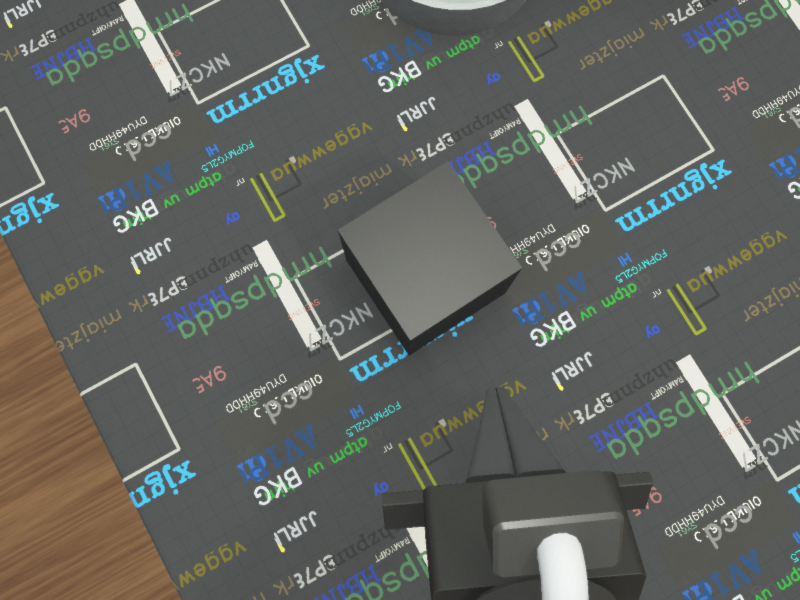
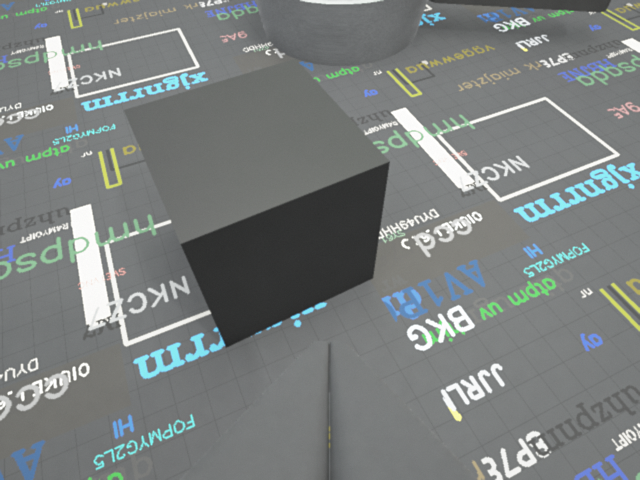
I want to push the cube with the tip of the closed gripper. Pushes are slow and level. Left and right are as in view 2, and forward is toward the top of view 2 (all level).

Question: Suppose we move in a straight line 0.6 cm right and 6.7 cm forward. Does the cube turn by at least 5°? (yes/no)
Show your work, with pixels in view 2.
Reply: The push goes from (329, 359) to (344, 159).
In view 2, it goes mostly up.
The center of mass is at (260, 202). Projected to the push's height, it's at (252, 155).
The push's line passes right of the center of mass.
Pushing up, right of the center of mass, turns it counterclockwise.
Answer: yes

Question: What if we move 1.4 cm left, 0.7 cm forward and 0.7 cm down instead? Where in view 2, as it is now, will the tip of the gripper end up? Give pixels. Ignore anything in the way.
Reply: (273, 345)

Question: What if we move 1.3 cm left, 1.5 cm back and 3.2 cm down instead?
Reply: (282, 463)

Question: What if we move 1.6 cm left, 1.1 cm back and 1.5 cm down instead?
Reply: (263, 427)

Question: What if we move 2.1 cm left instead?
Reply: (238, 360)

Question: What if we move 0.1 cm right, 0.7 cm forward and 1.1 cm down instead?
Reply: (334, 348)

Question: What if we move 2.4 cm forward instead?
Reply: (328, 271)

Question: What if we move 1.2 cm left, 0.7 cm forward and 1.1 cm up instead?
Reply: (272, 312)

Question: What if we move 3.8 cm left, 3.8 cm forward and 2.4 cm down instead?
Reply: (210, 277)
